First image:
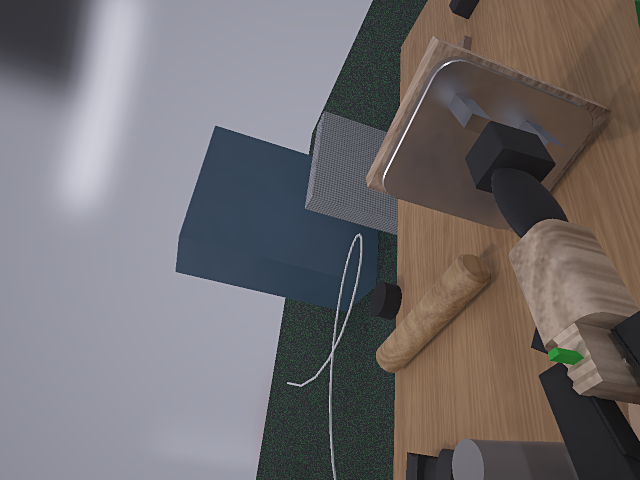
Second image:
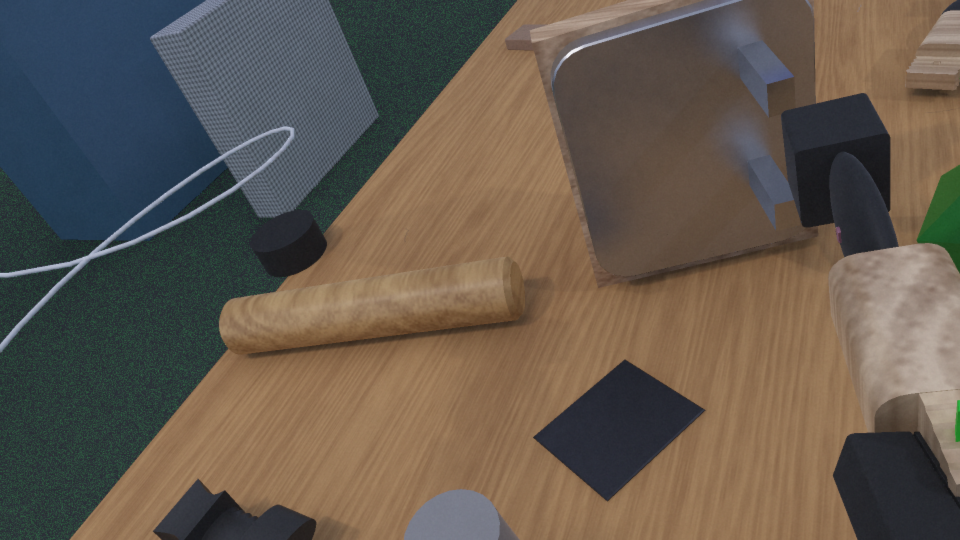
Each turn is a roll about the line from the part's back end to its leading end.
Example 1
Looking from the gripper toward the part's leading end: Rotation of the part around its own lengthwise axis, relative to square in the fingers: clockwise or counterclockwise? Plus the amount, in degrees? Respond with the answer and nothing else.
17° counterclockwise
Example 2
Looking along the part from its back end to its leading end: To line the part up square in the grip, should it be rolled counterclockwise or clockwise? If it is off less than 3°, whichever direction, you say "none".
Clockwise
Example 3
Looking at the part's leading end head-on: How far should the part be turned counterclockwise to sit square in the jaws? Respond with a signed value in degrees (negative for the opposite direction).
17
